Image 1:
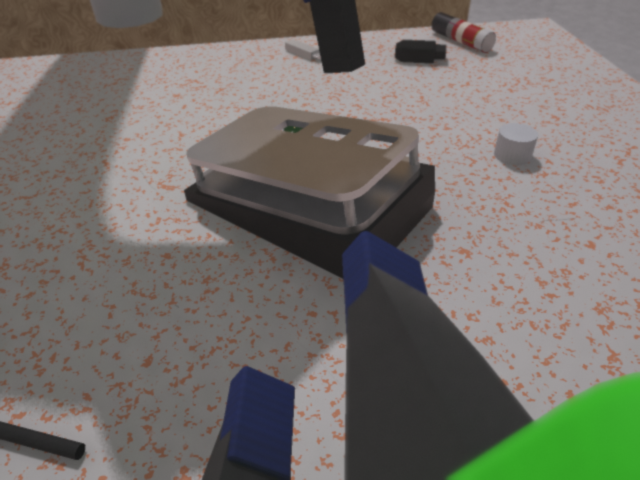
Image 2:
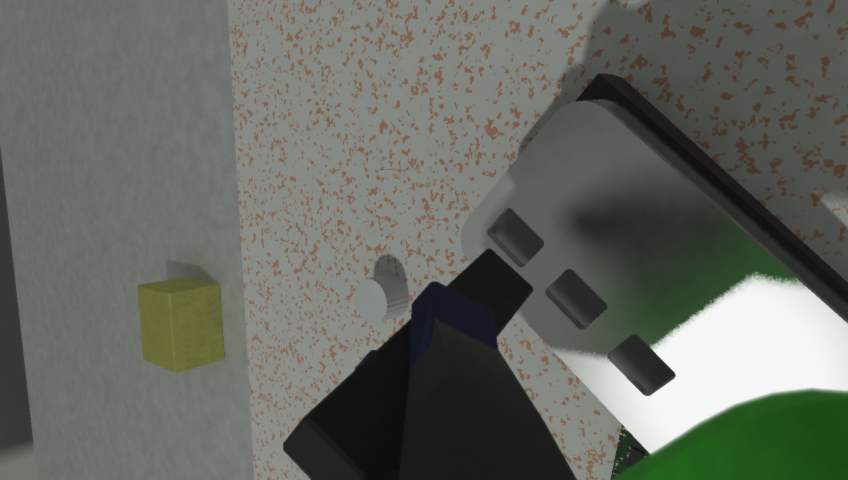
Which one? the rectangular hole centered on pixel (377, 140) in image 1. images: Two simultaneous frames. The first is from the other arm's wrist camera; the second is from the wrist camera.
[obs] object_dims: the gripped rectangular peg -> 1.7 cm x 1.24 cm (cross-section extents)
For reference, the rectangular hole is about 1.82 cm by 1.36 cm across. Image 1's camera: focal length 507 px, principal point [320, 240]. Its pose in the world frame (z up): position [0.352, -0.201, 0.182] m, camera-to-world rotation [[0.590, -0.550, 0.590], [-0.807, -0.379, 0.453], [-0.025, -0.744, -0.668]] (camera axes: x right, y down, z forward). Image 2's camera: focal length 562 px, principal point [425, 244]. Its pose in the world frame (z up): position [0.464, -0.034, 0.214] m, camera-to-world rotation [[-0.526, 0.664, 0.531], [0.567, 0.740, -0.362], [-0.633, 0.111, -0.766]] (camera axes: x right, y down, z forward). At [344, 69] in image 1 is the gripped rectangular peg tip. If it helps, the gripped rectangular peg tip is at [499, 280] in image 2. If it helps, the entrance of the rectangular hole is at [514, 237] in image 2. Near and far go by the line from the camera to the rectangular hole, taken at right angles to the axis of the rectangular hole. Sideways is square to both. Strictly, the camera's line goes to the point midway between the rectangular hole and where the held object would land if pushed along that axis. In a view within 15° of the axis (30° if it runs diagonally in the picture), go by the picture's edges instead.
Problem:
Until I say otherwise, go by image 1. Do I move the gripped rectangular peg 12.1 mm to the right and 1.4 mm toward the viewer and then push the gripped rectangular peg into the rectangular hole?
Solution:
No. Swing the gripped rectangular peg's back end 3° to the right and 7° toward the viewer, pivoting on its tip. Then make that move, and guide it straight in.
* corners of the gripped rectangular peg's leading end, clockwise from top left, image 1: [324, 73], [338, 67], [365, 65], [351, 72]
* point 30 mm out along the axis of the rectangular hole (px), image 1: [372, 83]
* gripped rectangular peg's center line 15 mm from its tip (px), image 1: [338, 36]
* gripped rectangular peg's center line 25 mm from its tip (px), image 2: [460, 322]
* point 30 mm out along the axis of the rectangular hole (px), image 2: [474, 259]
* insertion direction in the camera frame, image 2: [0.53, -0.23, 0.81]
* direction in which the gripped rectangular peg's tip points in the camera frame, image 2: [0.49, -0.36, 0.80]
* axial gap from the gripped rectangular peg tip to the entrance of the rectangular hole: 37.9 mm
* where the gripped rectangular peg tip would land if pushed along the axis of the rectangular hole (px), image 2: [547, 248]
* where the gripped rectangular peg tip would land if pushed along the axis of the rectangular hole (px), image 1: [353, 142]
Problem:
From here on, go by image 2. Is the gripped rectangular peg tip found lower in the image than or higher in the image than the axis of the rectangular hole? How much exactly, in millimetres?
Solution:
lower, 8.9 mm
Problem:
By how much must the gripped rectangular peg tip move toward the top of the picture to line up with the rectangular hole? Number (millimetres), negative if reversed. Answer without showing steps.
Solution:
8.9
